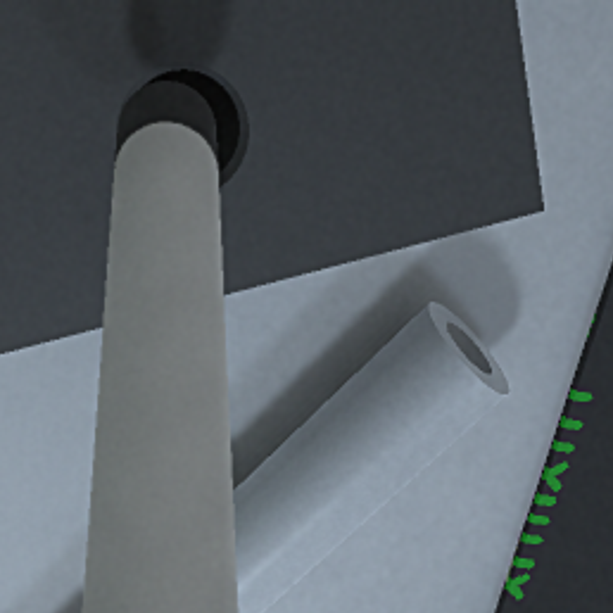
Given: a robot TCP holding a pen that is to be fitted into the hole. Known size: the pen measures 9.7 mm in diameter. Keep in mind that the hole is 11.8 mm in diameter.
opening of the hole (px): [183, 132]
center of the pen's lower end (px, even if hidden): [166, 129]
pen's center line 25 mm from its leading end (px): [165, 233]
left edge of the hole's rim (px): [125, 130]
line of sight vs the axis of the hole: 20°
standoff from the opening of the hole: 7.2 mm
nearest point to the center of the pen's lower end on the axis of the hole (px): [182, 159]
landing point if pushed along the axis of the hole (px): [167, 103]

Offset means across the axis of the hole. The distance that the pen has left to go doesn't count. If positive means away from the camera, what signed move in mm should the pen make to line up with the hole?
+2.9 mm

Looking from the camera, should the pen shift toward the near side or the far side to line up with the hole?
Far side

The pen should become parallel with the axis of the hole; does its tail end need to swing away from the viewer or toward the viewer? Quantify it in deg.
0°

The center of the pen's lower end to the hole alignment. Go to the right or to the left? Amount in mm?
1.6 mm right

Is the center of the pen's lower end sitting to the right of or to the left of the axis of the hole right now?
left
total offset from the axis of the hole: 3.3 mm
